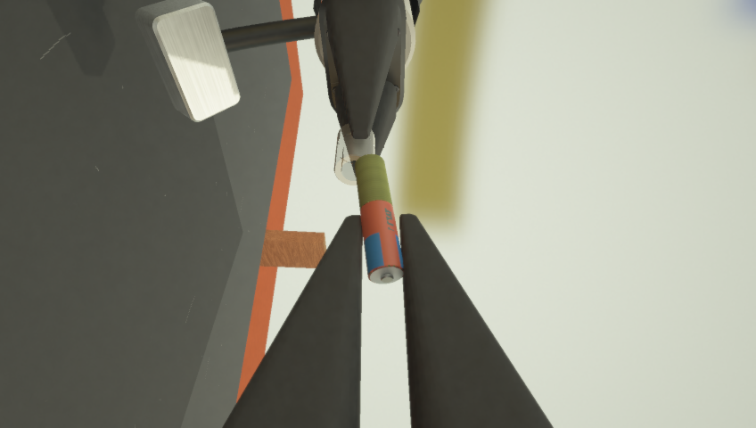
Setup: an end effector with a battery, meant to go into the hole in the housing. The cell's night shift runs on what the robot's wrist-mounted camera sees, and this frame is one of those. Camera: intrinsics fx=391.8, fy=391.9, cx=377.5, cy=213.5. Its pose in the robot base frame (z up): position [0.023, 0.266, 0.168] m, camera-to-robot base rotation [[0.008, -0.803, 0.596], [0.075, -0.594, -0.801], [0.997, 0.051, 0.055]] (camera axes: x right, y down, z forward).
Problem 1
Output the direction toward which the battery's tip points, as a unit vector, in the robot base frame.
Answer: [0.99, -0.03, -0.13]

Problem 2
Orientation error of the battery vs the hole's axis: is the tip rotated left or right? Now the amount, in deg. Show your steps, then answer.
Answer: Tip at (369,164)
30 mm back along its center line: (380,234)
If it were straight, that would be at (369,229)
The difference has a component of 11.6 px right
At about 3.36 px/mm, that's 11.6 / 3.36 = 3.5 mm
Its tail end leans asin(3.5 / 30) = 7° that way, so its tip points left
=> left, 7 degrees

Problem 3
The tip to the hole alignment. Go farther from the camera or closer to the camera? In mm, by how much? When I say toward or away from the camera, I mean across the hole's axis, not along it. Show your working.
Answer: Tip at (369,164), hole at (354,171)
Gap along the axis ≈ 18.0 mm
Pushed straight in, it lands at (369,134)
Its miss has a component of 37.4 px closer to the camera
Scale that way ≈ 2.03 px/mm
Offset = 37.4 / 2.03 = 18.4 mm
=> farther, 18.4 mm

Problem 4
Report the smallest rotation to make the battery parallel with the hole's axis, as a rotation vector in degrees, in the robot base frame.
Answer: [-1, -7, -5]

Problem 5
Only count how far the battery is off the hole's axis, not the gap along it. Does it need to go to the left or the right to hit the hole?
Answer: left

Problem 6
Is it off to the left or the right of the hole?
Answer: right

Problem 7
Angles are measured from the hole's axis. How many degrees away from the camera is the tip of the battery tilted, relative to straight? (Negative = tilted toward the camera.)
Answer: -6°

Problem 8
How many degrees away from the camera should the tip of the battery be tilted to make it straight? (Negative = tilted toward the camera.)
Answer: 6°

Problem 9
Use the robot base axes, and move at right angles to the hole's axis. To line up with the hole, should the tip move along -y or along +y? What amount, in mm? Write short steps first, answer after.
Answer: Move right ≈ -5.7 mm, along [0.01, 0.02, 1.00]
Move farther from the camera ≈ 18.4 mm, along [-0.13, -0.99, 0.02]
y: -5.7 × 0.02 + 18.4 × -0.99 = -18.3 mm
=> -y, 18.3 mm

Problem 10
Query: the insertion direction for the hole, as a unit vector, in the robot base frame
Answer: [0.99, -0.13, -0.01]

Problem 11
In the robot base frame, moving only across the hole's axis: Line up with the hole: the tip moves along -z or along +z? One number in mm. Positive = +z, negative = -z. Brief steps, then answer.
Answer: Move right ≈ -5.7 mm, along [0.01, 0.02, 1.00]
Move farther from the camera ≈ 18.4 mm, along [-0.13, -0.99, 0.02]
z: -5.7 × 1.0 + 18.4 × 0.02 = -5.3 mm
=> -5.3

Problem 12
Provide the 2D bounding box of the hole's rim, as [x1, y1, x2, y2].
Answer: [341, 160, 367, 181]

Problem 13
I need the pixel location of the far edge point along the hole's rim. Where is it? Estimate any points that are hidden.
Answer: (354,181)
